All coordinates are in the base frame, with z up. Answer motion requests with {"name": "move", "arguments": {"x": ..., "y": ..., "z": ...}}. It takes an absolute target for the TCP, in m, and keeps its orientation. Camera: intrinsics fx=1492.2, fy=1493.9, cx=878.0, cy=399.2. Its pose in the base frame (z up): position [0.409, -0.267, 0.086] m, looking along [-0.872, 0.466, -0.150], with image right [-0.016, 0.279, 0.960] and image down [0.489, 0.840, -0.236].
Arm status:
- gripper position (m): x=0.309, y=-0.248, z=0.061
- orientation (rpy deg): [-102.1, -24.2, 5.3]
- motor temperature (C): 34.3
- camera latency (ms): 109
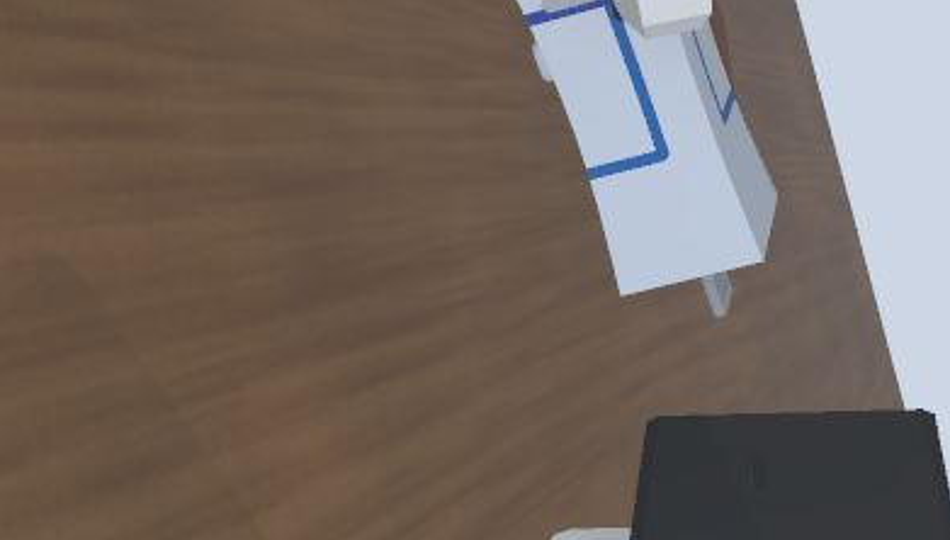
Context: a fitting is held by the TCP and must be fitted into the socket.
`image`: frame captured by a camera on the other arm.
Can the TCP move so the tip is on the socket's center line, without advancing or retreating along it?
{"name": "move", "arguments": {"x": 0.308, "y": -0.247, "z": 0.063}}
